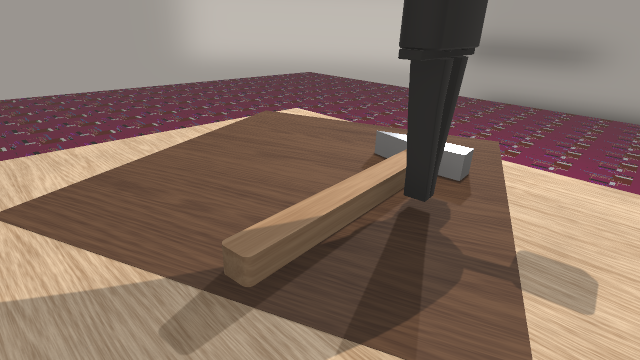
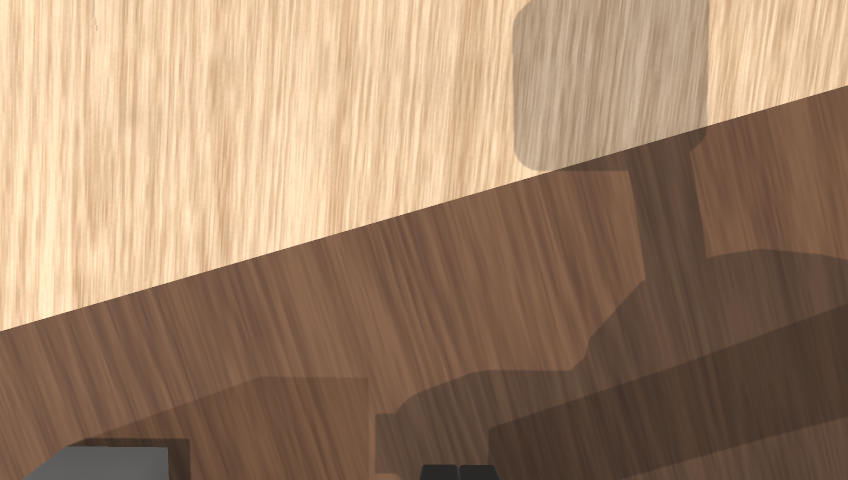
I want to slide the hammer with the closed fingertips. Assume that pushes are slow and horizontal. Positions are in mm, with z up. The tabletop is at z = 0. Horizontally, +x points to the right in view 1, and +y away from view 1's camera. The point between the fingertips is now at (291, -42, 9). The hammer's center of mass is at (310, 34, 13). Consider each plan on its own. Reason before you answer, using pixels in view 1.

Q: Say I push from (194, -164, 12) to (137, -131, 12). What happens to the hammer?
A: Center of mass: (419, 159)
Path: (287, 285) to (196, 246)
Looking along the push, its line passes 229 mm left of the center of mass.
Pushing on the left turns it clockwise.
Answer: It slides, and turns clockwise by about 10° (seen from above).

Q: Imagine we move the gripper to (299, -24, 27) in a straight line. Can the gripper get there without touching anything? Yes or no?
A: Path of the gripper's tip: (418, 194) to (424, 166)
Height above the table: 9 mm to 27 mm
Nothing is in the way.
Answer: Yes
